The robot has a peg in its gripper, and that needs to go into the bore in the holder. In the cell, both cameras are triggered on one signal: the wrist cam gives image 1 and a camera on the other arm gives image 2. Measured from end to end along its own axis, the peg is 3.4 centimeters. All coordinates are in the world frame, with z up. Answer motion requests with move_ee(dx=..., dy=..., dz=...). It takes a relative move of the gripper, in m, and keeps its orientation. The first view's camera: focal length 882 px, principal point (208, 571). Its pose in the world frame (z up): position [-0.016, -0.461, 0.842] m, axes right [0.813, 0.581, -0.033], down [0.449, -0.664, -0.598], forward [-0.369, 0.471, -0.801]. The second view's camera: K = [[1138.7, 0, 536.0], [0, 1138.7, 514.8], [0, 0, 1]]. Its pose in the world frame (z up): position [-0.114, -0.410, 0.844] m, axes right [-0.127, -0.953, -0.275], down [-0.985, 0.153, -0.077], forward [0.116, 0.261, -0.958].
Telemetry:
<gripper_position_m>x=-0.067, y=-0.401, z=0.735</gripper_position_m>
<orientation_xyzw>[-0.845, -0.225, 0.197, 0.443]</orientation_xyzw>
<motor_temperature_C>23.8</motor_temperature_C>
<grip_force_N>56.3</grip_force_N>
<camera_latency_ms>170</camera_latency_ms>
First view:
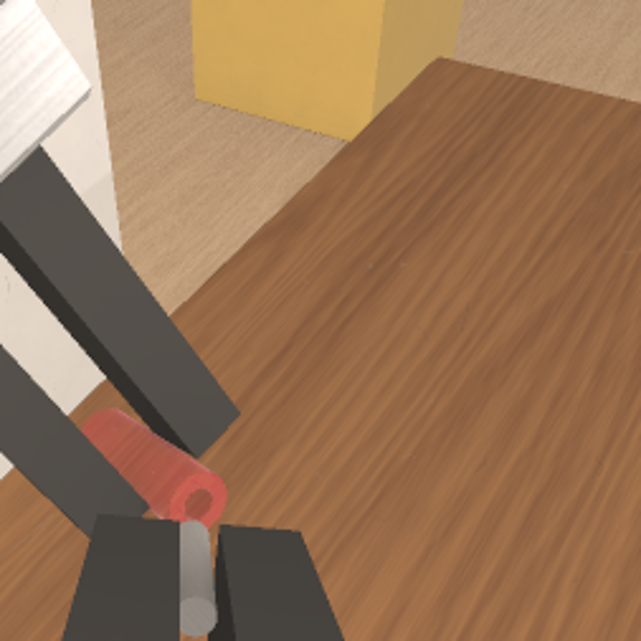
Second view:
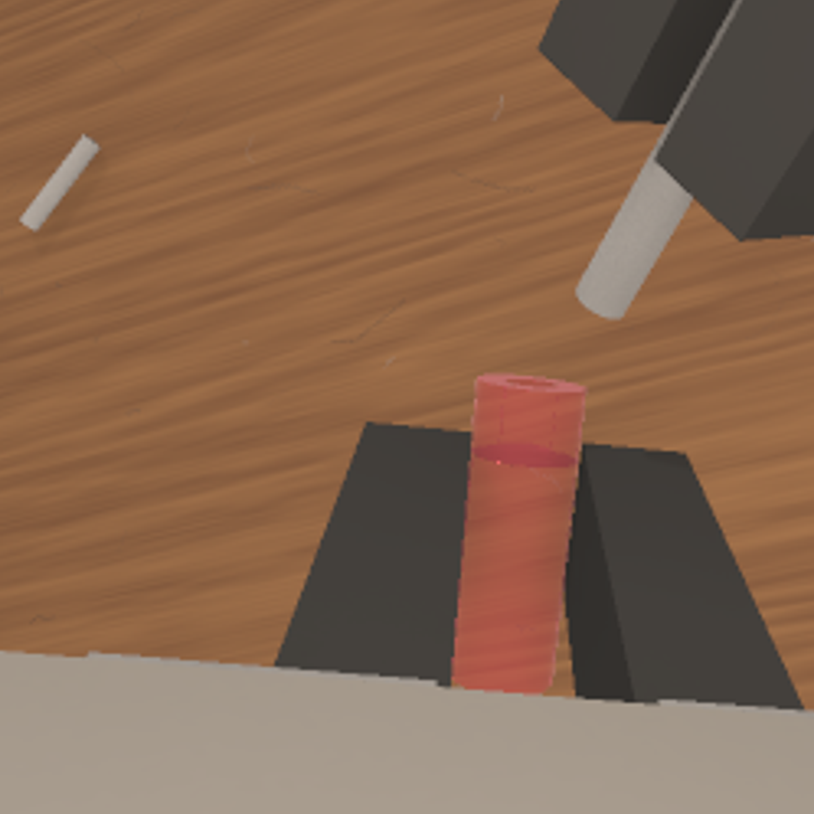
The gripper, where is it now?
x=-0.067, y=-0.401, z=0.735
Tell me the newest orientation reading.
[-0.845, -0.225, 0.197, 0.443]
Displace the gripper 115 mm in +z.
move_ee(dx=0.000, dy=0.000, dz=0.115)
